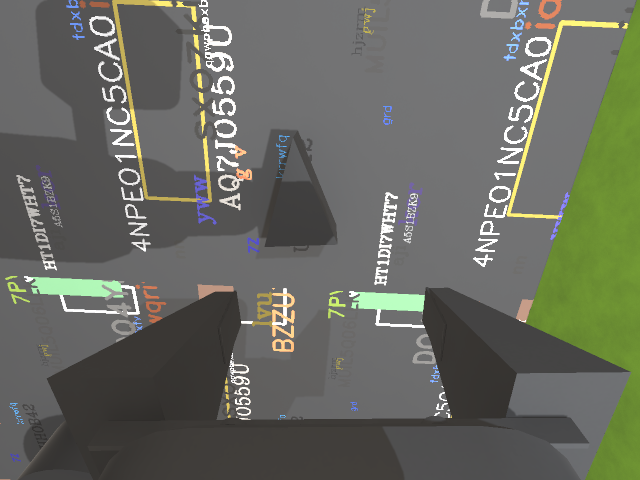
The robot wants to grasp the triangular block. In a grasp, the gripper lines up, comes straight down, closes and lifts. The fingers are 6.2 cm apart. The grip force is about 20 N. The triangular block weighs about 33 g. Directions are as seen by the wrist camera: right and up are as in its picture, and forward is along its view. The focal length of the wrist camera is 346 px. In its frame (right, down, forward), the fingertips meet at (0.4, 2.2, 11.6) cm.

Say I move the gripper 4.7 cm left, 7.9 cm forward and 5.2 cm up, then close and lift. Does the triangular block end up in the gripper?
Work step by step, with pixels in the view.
Open fingertips: (189, 188) and (298, 185)
Their height above the table: 1.3 cm
Way in: a finger hits the triangular block at (295, 181).
Answer: No.
